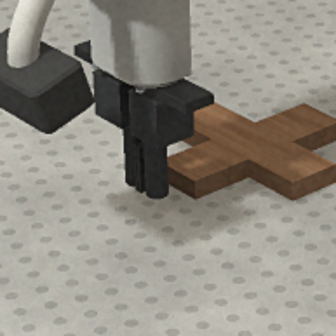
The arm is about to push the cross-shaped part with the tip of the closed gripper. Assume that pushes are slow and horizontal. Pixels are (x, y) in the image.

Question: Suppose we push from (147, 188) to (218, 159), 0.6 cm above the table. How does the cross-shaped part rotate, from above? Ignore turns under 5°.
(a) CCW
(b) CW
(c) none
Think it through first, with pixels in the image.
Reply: In the image, it goes mostly right.
The center of mass is at (251, 149).
The push's line passes through the center of mass.
Pushing right, through the center of mass, slides it with almost no turn.
Answer: c
